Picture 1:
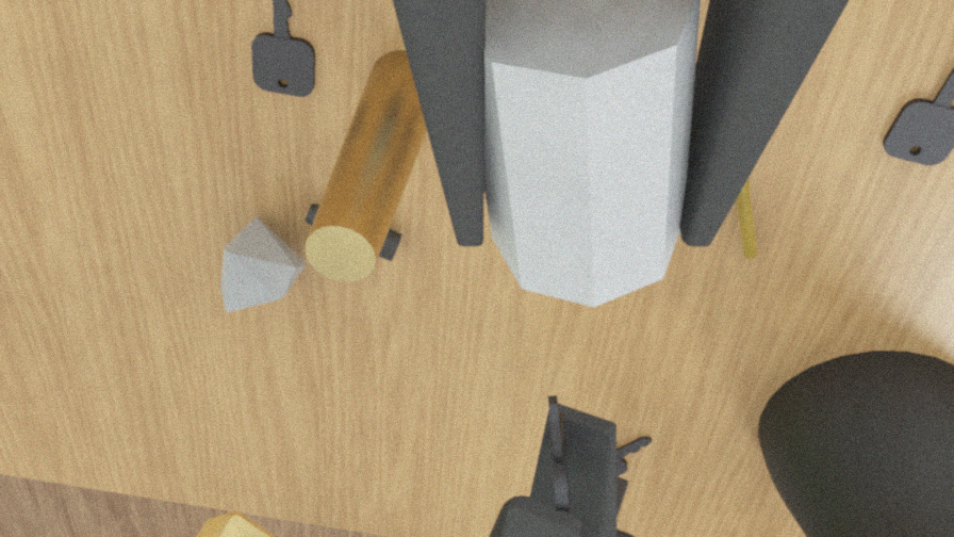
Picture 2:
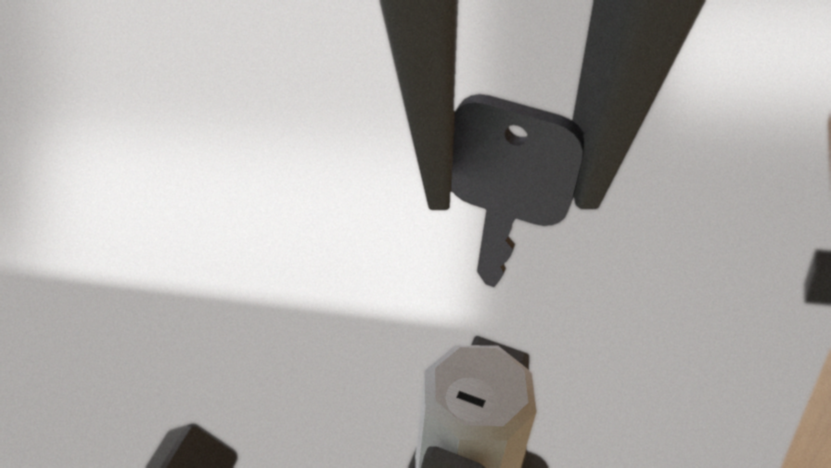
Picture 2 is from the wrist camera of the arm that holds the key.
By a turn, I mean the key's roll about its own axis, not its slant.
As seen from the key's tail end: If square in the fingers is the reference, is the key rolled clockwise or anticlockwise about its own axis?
Clockwise
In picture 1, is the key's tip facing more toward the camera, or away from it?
Toward
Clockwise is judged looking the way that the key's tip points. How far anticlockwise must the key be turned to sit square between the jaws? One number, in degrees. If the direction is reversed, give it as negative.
22
